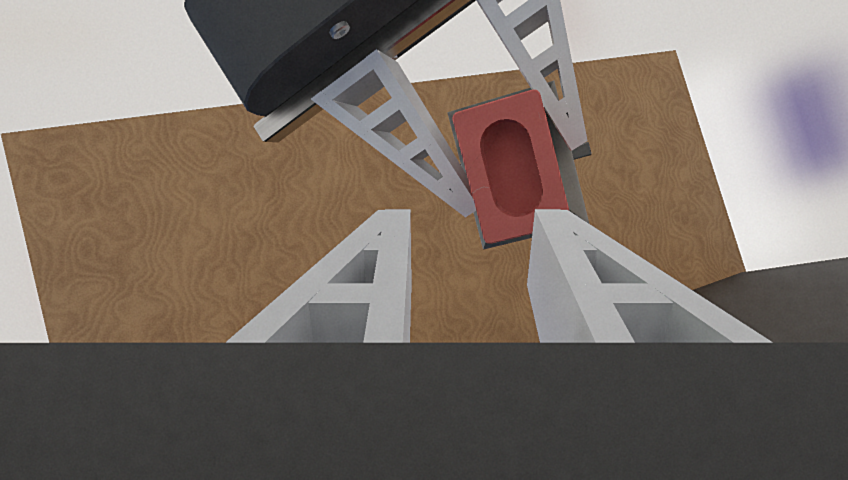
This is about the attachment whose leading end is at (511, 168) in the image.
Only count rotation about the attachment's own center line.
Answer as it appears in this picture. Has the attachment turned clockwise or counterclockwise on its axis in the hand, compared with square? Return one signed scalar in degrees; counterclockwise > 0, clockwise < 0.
-18
